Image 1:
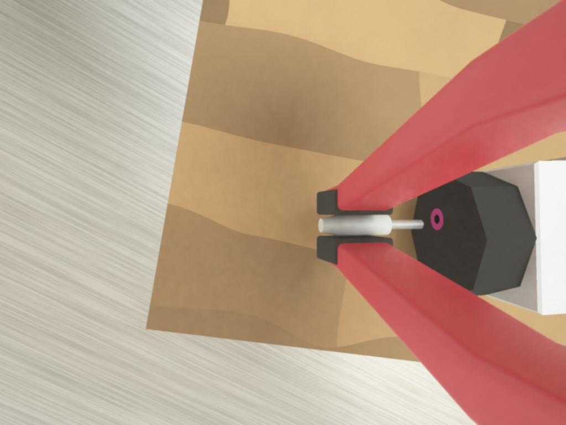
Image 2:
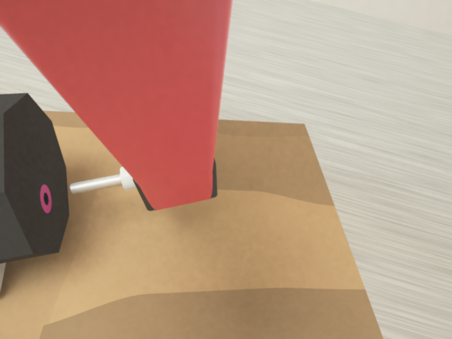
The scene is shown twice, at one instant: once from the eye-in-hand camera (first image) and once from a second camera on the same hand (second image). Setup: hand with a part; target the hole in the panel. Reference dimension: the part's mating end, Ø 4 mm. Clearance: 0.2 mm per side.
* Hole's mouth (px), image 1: (436, 219)
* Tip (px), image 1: (421, 224)
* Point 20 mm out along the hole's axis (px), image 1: (395, 220)
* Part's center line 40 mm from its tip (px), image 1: (339, 225)
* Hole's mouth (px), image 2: (46, 198)
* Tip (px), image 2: (71, 189)
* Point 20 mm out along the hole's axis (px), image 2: (108, 189)
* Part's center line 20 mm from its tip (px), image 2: (129, 178)
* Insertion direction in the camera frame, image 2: [-0.95, 0.13, -0.27]
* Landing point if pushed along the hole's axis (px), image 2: (45, 192)
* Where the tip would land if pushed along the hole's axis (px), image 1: (437, 223)
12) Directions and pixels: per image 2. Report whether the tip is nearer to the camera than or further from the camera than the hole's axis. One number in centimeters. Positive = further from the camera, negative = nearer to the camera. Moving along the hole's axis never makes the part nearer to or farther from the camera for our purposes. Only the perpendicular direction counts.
0.06
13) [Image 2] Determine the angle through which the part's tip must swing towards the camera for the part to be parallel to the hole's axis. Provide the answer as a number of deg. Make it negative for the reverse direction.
7
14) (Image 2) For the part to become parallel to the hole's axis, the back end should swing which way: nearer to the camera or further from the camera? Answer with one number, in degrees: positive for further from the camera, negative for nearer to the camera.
7
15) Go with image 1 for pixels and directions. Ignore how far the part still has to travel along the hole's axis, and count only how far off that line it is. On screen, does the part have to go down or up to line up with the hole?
Up
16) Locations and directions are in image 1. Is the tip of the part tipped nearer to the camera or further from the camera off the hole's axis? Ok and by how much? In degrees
Further, 8 degrees
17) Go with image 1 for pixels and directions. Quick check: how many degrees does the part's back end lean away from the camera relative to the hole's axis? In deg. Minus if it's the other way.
-8
